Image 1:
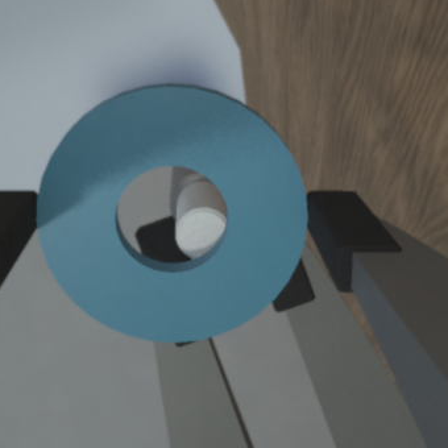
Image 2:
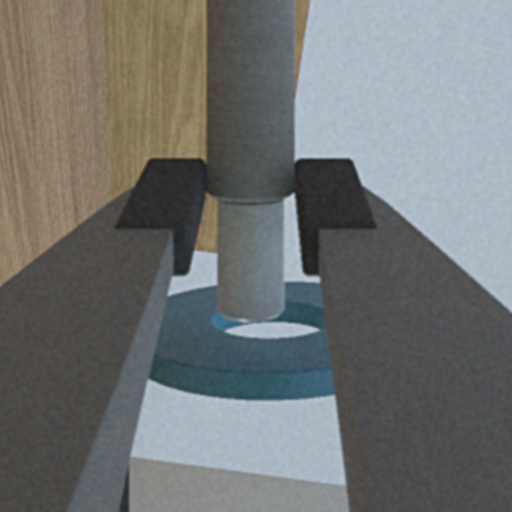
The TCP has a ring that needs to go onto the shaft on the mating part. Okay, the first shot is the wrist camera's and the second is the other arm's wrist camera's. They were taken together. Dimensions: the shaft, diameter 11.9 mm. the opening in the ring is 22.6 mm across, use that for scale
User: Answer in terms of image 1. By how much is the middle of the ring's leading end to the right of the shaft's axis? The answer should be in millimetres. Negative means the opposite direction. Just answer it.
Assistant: -6.5

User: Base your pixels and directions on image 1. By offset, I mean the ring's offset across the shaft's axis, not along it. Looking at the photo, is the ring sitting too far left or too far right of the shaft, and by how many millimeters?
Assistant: Too far left, 6.5 mm

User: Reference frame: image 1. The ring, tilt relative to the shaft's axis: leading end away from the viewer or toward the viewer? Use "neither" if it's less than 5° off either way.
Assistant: neither

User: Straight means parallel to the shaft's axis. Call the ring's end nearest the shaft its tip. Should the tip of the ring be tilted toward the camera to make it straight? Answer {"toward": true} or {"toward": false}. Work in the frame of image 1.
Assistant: {"toward": false}

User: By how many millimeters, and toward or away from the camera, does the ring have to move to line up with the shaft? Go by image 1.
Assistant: 6.6 mm away from the camera.

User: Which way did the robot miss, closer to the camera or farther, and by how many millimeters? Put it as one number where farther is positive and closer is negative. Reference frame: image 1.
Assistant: -6.6 mm
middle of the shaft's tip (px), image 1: (203, 235)
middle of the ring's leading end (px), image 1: (172, 212)
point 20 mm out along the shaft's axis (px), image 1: (206, 275)
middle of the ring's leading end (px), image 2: (271, 317)
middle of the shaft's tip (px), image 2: (250, 312)
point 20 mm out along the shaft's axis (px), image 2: (250, 426)
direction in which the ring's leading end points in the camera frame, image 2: [-0.02, -1.00, 0.03]
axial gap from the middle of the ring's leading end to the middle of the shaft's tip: 3.8 mm
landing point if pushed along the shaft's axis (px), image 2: (271, 297)
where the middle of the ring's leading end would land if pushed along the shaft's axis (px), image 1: (172, 206)

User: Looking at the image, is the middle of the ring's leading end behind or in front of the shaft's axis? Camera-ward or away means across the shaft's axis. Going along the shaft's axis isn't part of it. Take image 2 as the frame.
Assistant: behind

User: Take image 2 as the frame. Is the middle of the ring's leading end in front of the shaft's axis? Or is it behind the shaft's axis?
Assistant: behind

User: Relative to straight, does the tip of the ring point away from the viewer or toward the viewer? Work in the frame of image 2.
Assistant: away

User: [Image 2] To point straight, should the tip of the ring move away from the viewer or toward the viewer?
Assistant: toward
